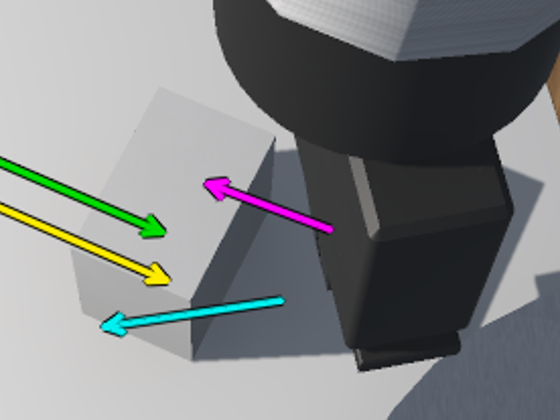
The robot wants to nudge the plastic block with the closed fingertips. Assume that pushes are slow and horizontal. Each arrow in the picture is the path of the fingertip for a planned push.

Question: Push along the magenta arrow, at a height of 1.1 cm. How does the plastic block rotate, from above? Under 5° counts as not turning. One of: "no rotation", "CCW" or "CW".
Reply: CCW
